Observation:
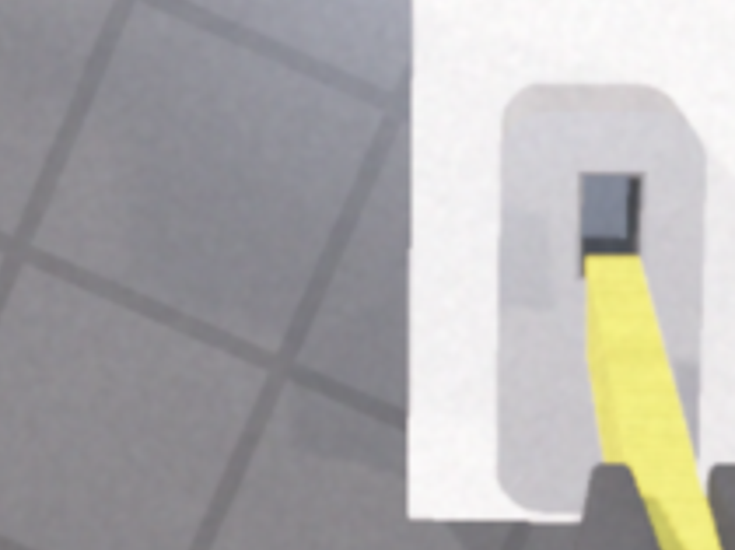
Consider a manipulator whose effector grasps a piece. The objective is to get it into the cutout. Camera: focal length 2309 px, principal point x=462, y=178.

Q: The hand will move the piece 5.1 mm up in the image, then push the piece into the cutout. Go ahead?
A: No. Swing the piece's rear end 6 degrees up in the image, pivoting on its tip. Then make that move, and push it straight in.
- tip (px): x=612, y=304
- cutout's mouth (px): x=611, y=228
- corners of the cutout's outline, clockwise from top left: x=582, y=175, x=642, y=176, x=640, y=280, x=580, y=279
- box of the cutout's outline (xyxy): [580, 175, 642, 280]
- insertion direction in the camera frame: [0.02, -0.13, 0.99]
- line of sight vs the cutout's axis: 9 degrees

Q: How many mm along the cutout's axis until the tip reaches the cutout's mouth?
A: Hard to tell when looking along the axis: probably 0 to 18 mm. A side view would settle it.
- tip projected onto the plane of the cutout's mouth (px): x=608, y=287
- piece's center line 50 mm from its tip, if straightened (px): x=648, y=457
